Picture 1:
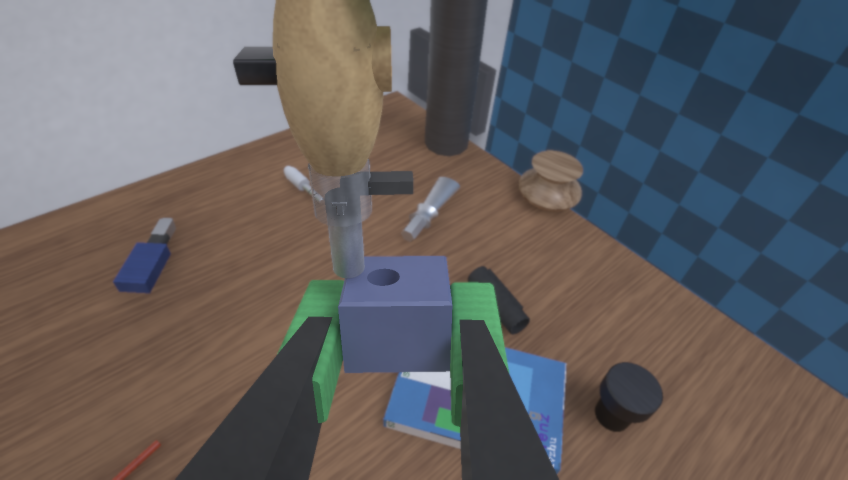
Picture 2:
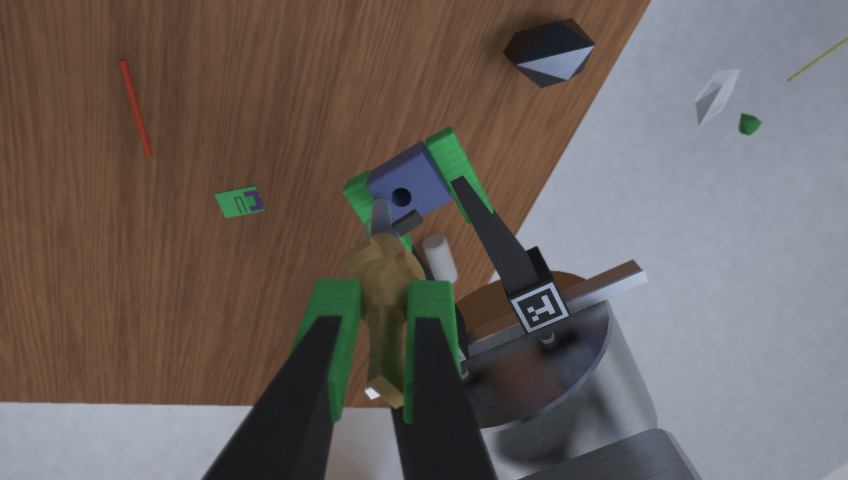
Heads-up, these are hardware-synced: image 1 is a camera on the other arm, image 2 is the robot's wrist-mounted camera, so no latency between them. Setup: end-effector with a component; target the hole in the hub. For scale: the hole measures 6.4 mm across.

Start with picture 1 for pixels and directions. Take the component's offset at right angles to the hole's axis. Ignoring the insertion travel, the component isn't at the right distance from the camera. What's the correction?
Bring it closer to the camera.
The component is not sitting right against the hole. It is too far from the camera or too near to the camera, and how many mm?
Too far from the camera, by 2 mm.
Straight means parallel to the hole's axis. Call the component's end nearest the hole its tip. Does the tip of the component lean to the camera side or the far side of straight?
It leans to the far side, by 9°.
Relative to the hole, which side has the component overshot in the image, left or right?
Left
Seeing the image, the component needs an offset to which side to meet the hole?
The right
